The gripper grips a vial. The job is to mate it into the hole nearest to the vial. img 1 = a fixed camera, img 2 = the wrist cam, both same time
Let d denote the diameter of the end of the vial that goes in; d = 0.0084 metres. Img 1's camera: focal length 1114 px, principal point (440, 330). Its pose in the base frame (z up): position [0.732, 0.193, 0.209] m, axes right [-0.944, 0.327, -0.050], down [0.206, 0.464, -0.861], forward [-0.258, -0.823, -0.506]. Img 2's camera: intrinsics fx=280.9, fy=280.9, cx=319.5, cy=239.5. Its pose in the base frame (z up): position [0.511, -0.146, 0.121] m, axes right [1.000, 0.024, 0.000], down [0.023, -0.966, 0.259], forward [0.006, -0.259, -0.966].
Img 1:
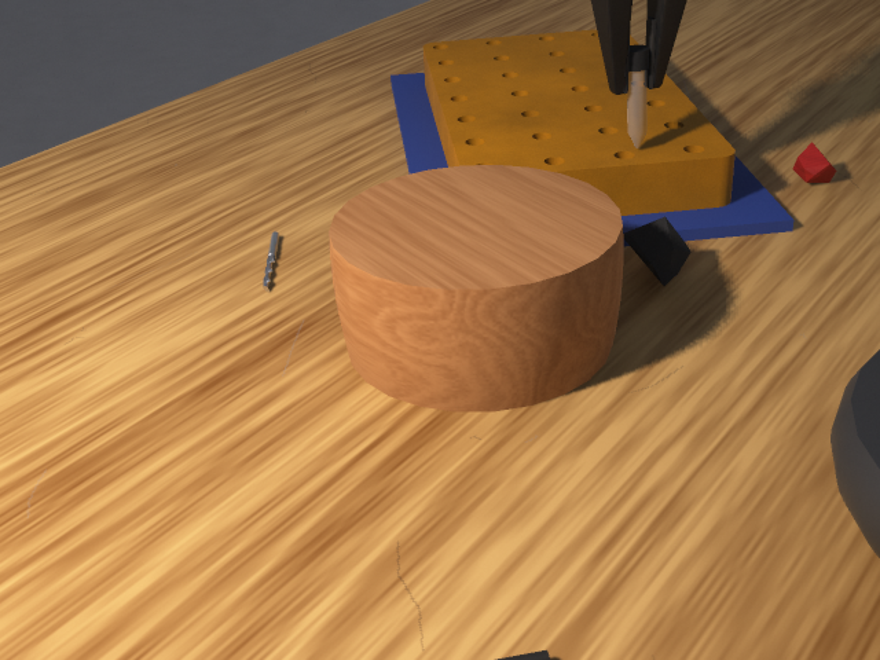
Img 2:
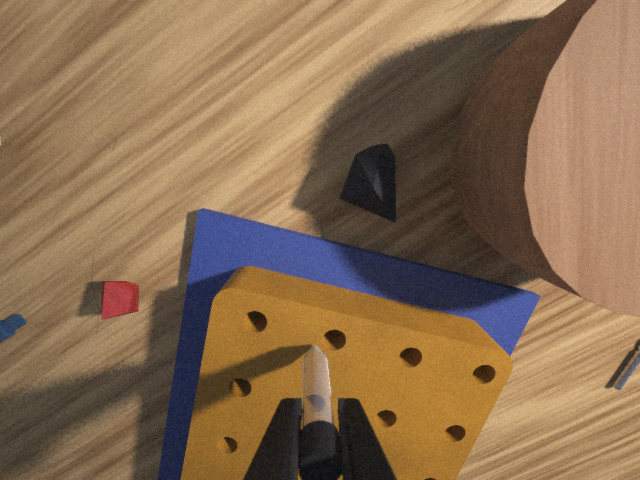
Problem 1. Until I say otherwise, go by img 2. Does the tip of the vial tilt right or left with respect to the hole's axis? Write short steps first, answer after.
Tip at (314, 347)
30 mm back along its center line: (318, 417)
If it were straight, that would be at (312, 417)
The difference has a component of 5.7 px right
At about 3.69 px/mm, that's 5.7 / 3.69 = 1.5 mm
Its tail end leans asin(1.5 / 30) = 3° that way, so its tip points left
So: Left

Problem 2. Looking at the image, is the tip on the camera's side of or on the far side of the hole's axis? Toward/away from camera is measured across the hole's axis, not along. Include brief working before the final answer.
Img 2: tip at (314, 347), hole at (334, 340)
Img 1: tip at (637, 147), hole at (624, 155)
Let g be the gap along the axis, d the offset away from img 2's camera, and s the offset to the right in img 2
s ≈ -7.5 mm
In img 2 it looks 2.0 mm out along the axis: 0.57 g + 0.82 d + 0.05 s = 2.0
In img 1 it looks 3.4 mm out along the axis: 0.93 g + 0.32 d - 0.19 s = 3.4
Solving: g = 1.5 mm, d = 1.9 mm
So: Far side
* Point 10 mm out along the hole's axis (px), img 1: (625, 132)
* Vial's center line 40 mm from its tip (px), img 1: (636, 56)
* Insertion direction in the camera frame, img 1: [0.05, 0.86, 0.51]
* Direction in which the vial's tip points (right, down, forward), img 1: [0.10, 0.85, 0.51]
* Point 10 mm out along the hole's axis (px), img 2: (335, 357)
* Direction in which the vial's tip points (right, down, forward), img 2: [-0.05, -0.27, 0.96]
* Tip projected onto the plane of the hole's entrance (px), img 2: (314, 344)
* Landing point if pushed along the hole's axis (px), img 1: (637, 150)
